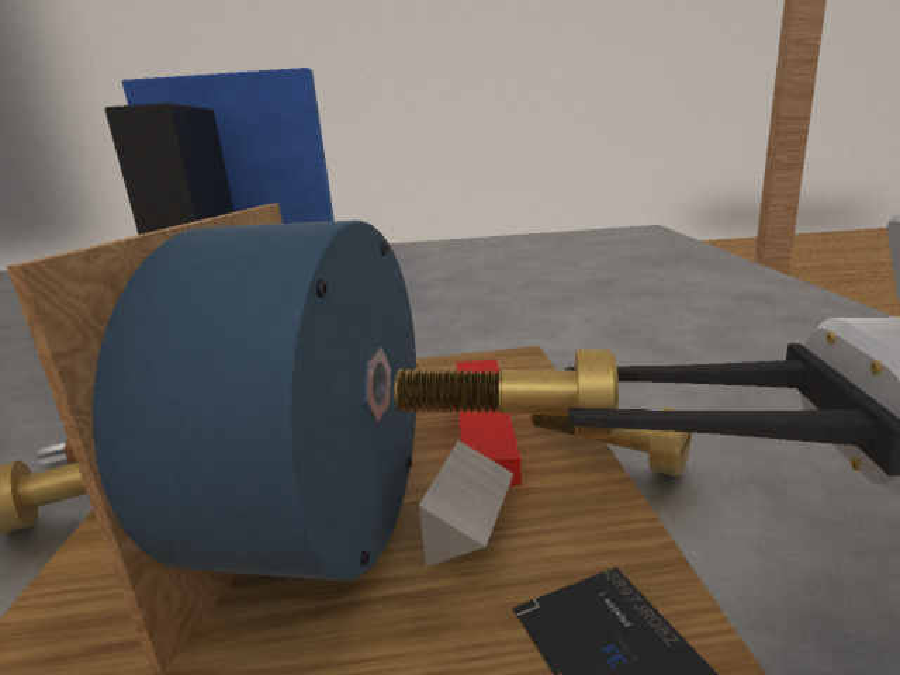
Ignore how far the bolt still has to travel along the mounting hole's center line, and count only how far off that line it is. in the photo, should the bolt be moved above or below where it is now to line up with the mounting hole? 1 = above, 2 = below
1

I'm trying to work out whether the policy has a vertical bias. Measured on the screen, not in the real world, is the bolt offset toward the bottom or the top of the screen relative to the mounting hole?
Bottom

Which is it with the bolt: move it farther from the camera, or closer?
Move it farther from the camera, 6.1 mm.

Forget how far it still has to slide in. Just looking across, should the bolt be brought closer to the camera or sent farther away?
farther away
